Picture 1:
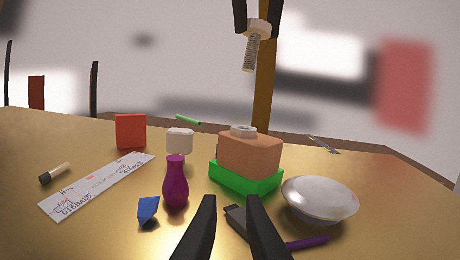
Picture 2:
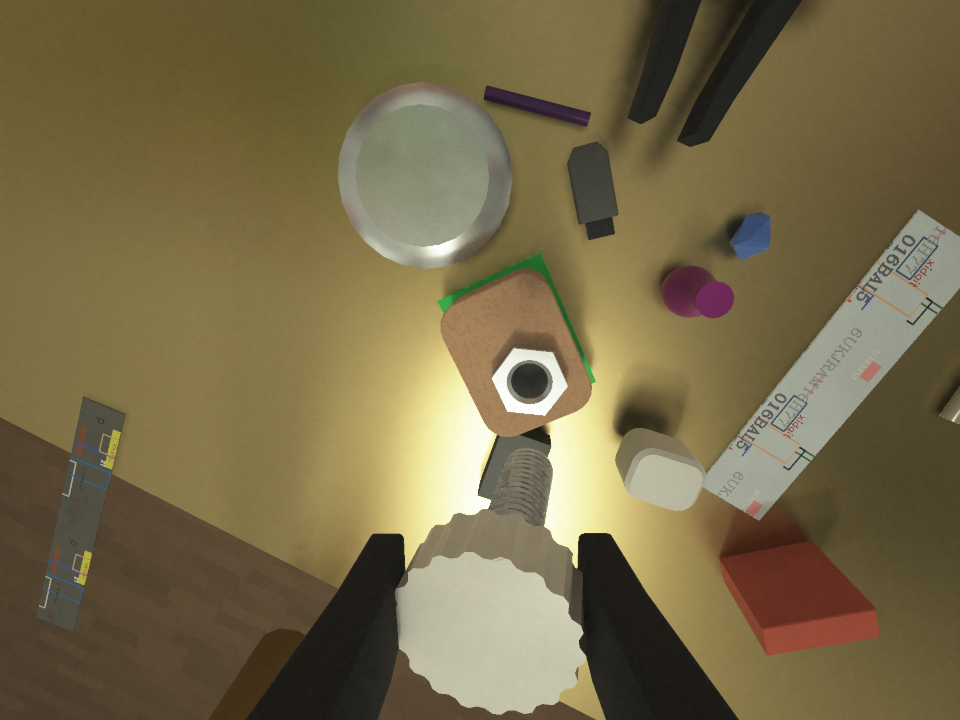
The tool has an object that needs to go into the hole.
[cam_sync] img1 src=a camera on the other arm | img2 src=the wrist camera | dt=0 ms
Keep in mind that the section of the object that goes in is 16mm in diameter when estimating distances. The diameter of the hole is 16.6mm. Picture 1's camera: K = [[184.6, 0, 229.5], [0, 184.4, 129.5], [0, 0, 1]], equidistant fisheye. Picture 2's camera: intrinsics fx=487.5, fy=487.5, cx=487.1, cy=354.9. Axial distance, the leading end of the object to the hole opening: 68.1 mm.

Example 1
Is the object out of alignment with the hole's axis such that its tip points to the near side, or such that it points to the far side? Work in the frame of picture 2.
Near side
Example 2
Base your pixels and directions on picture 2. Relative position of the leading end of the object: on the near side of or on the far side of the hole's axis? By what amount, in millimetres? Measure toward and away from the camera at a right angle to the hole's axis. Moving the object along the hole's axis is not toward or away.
8.4 mm to the far side
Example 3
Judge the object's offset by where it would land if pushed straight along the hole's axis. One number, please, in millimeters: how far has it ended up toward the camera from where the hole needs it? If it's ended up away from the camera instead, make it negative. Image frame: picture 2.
-8.4 mm
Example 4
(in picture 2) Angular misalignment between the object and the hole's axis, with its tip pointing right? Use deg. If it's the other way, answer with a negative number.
8
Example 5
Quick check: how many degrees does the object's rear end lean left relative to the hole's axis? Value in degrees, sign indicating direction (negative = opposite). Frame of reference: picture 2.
8
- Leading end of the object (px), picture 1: [247, 71]
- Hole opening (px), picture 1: [244, 127]
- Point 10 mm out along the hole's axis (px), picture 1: [245, 119]
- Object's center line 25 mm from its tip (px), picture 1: [251, 52]
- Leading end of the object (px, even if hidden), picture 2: [528, 469]
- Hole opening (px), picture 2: [529, 382]
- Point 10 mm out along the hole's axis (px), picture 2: [529, 389]
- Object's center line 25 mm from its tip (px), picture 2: [516, 516]
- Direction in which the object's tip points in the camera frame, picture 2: [0.21, -0.28, 0.94]
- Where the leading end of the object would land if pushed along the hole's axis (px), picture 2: [527, 400]
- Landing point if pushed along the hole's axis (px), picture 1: [241, 125]
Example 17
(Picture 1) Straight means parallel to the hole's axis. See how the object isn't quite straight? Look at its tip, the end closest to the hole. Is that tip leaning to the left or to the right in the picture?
Left
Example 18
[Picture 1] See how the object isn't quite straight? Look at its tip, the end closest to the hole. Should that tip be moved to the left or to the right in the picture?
Right
